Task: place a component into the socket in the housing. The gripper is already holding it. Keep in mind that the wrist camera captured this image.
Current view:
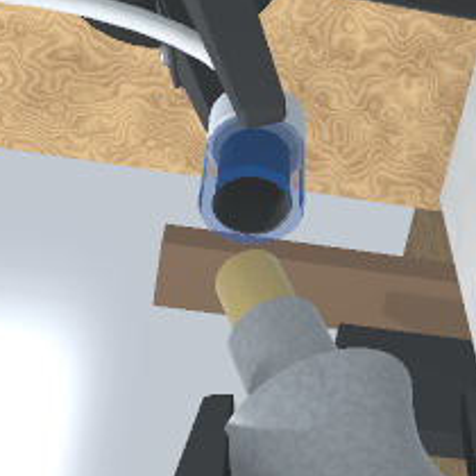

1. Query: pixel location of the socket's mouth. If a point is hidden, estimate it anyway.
(251, 206)

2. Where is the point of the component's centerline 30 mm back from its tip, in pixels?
(315, 419)

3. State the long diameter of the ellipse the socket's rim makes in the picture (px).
75 px

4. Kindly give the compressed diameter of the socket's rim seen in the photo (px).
55 px

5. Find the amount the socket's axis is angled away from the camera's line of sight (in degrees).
43.1°

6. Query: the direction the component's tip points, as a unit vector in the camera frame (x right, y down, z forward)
[-0.38, -0.52, 0.76]

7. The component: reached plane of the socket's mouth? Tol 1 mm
no

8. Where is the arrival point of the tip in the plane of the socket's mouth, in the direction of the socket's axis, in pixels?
(250, 227)

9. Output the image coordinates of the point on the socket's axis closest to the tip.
(247, 252)

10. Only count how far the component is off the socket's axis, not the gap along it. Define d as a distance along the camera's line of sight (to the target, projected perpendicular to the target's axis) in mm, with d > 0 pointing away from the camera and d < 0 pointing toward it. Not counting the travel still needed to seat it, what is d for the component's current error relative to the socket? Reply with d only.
4.9

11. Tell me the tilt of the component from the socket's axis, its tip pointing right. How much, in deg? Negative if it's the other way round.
-21.7

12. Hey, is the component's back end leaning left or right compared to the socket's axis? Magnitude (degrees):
right, 21.7°

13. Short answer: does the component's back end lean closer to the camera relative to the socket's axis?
yes

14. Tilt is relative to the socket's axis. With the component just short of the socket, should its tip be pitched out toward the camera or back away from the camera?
Out toward the camera

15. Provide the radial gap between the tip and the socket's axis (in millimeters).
4.9 mm

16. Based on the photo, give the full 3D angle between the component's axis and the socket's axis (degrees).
22.0°
